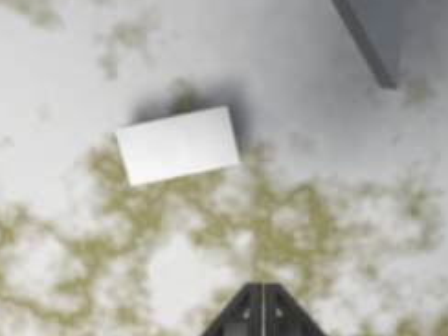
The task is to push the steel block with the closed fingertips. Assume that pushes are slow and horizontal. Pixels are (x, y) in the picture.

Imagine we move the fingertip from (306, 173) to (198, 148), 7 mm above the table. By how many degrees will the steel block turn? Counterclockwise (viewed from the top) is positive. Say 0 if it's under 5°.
0
